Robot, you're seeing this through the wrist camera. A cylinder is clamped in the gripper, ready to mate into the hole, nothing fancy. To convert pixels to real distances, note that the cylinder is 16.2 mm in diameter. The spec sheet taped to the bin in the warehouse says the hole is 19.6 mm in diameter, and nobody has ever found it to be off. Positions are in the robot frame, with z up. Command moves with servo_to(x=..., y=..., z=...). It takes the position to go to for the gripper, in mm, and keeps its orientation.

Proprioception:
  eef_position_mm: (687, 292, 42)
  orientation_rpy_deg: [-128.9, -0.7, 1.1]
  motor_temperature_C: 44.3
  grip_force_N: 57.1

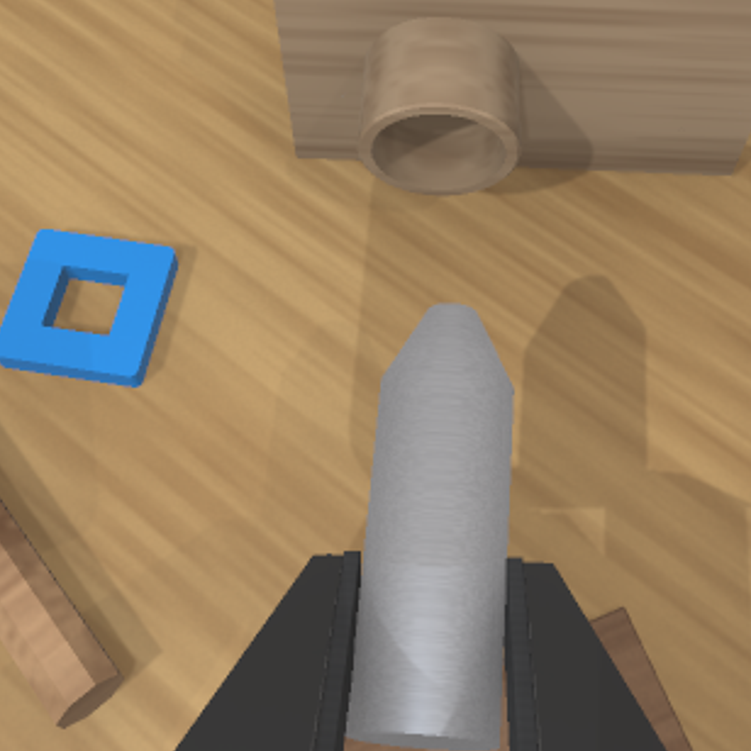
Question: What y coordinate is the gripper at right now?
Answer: 292 mm
